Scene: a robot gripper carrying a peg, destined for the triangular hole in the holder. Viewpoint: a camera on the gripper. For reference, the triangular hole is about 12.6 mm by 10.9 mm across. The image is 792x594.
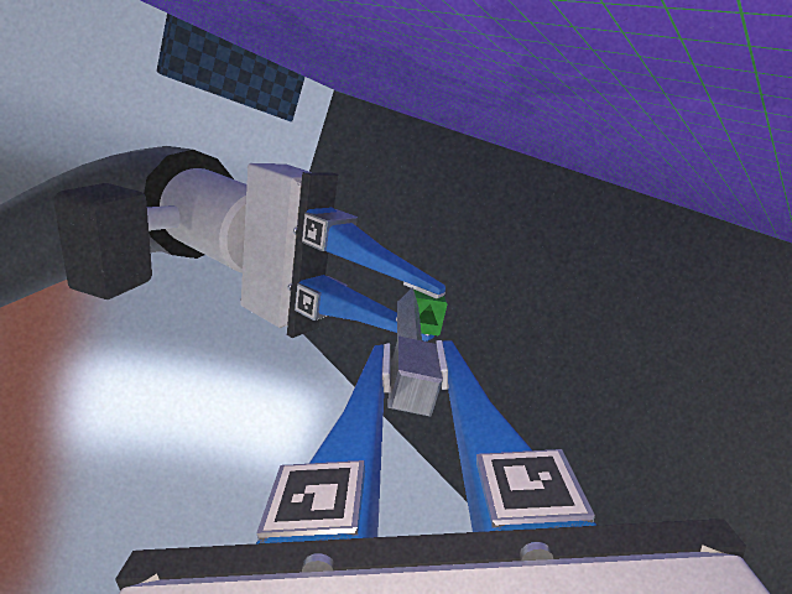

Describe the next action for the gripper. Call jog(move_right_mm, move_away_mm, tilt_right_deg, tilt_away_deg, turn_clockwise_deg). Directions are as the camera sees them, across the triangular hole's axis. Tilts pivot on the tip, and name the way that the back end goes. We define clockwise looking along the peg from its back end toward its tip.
jog(6.6, 12.1, 2, 2, -3)
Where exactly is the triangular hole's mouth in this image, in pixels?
(427, 317)
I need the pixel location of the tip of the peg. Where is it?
(409, 298)
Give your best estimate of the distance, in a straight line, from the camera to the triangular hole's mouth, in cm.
21.5 cm
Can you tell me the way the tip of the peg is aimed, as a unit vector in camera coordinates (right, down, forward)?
[-0.01, -0.36, 0.93]
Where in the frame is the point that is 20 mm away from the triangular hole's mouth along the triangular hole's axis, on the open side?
(431, 336)
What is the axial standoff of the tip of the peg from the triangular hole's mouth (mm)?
2
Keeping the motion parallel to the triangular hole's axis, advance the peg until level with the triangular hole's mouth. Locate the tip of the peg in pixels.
(409, 297)
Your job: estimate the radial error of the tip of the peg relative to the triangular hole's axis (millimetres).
14
